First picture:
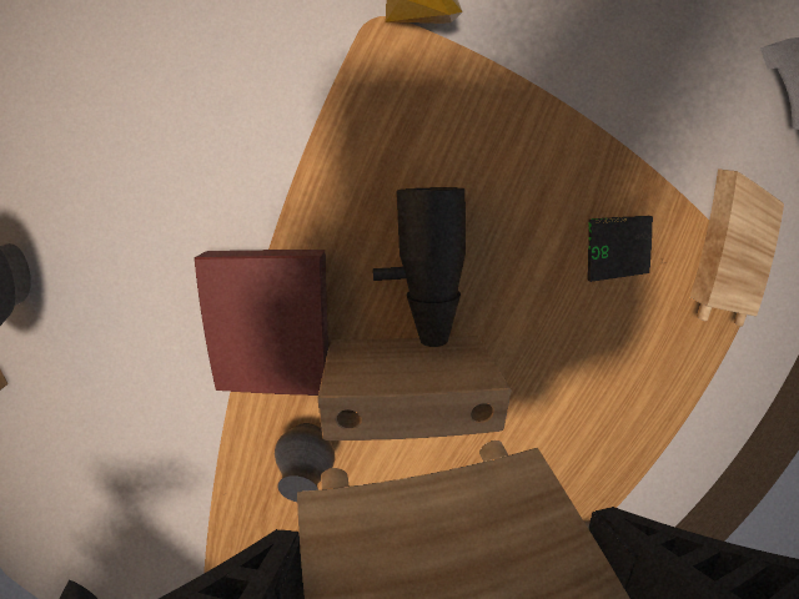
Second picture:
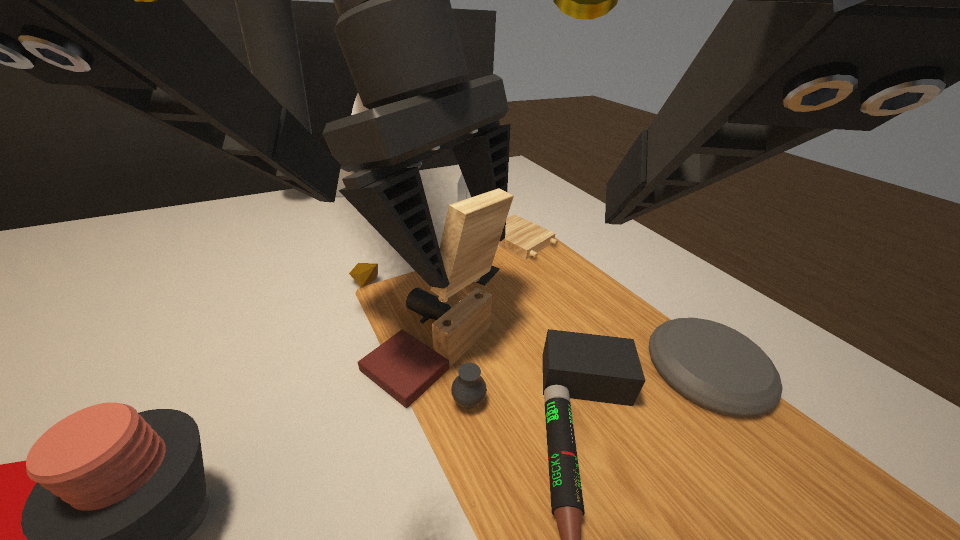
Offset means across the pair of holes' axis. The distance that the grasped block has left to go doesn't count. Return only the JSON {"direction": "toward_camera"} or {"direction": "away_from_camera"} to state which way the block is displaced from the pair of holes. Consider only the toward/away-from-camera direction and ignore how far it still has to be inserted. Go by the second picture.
{"direction": "toward_camera"}

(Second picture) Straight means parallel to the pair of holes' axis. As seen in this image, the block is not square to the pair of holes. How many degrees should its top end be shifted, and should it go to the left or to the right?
12 degrees, to the left

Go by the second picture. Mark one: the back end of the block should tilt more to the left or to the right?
left

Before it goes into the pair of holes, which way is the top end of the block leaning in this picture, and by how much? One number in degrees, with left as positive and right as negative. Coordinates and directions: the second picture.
-12°

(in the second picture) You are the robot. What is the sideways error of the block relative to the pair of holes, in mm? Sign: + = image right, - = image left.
-3.0 mm

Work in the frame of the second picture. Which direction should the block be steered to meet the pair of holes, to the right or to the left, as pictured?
It should be steered to the right.

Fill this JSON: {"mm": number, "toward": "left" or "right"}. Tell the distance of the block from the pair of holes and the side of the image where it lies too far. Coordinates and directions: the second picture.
{"mm": 3.0, "toward": "left"}
